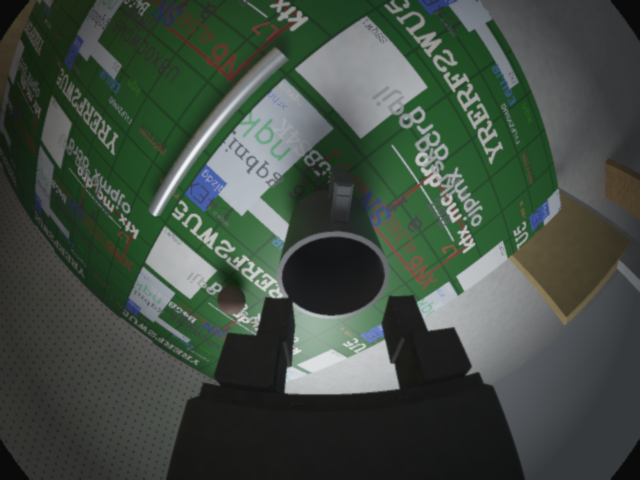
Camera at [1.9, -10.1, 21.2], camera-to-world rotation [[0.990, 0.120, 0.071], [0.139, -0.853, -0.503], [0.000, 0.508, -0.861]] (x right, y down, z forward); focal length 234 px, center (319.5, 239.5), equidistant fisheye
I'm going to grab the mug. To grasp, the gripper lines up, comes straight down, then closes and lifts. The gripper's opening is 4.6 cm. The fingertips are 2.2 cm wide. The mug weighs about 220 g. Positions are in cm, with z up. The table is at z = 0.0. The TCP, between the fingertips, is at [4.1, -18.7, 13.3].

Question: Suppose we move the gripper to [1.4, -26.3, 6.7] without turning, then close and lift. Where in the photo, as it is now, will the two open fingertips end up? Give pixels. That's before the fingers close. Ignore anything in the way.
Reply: [265, 309] and [315, 310]

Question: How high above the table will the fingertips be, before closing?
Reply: 6.7 cm

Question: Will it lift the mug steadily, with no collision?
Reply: No

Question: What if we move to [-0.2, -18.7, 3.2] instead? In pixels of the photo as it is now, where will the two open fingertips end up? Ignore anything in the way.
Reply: [255, 216] and [308, 215]

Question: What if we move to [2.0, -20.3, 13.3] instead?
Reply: [254, 326] and [338, 328]

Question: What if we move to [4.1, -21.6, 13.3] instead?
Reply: [291, 343] and [369, 342]

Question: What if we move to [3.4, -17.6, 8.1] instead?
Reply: [291, 238] and [362, 238]

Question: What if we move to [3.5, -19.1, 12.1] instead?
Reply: [285, 300] and [368, 299]

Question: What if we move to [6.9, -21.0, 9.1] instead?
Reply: [336, 293] and [398, 291]

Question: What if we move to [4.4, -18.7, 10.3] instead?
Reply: [304, 275] and [379, 274]

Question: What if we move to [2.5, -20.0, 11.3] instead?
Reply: [270, 297] and [347, 297]
